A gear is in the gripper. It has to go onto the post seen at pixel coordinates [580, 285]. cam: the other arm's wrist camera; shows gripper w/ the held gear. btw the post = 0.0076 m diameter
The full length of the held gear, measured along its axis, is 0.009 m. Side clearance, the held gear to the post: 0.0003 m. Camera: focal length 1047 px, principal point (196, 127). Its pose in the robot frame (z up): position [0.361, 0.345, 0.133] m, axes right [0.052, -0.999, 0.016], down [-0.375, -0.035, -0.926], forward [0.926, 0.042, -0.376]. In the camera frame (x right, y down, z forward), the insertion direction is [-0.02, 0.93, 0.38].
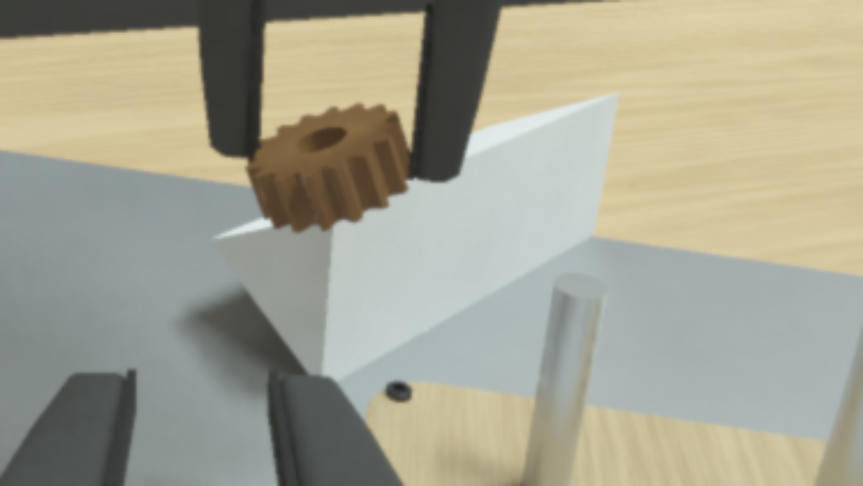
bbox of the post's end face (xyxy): [554, 272, 607, 298]
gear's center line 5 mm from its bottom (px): (328, 162)
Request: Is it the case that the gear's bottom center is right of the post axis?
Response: no
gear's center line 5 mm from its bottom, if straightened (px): (340, 160)
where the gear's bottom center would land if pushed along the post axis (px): (333, 249)
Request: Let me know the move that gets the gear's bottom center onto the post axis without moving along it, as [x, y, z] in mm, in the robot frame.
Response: [-8.1, -36.4, 0.0]
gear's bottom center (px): (338, 190)
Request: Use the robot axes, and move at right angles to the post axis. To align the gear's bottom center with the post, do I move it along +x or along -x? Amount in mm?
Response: 8 mm -x
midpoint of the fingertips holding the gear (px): (331, 164)
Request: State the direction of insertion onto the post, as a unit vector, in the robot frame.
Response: [0.00, 0.00, -1.00]
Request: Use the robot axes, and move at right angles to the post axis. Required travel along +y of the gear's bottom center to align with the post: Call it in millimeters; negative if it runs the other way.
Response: -36
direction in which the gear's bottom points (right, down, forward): [0.34, 0.88, 0.33]
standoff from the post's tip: 10 mm
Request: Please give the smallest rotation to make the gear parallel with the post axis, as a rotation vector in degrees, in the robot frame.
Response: [21, 0, 0]
